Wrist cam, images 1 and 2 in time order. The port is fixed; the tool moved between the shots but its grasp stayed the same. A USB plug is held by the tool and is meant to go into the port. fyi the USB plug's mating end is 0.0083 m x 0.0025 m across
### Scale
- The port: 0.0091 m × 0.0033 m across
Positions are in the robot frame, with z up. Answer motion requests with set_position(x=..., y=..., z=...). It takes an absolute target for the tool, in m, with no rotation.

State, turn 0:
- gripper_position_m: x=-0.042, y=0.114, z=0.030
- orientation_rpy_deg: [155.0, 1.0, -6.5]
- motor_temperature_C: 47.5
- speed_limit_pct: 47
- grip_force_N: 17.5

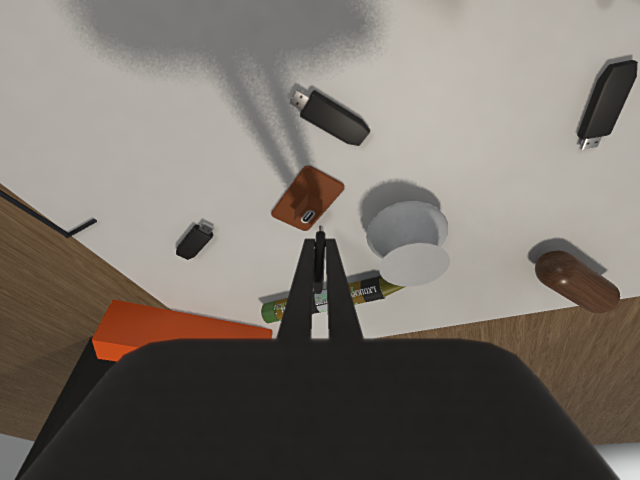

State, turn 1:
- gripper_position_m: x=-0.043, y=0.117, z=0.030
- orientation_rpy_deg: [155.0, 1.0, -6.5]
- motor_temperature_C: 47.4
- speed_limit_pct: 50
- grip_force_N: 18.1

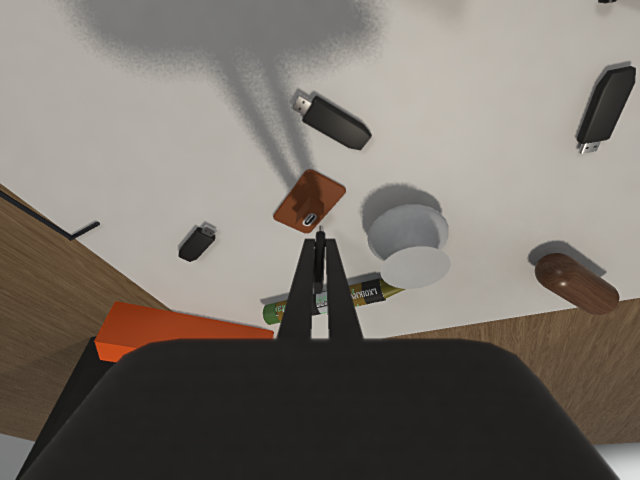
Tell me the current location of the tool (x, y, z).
x=-0.043, y=0.117, z=0.030

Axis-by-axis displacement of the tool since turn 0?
x=-0.001, y=0.003, z=0.000

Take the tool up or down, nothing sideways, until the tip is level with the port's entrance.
set_position(x=-0.043, y=0.117, z=0.024)
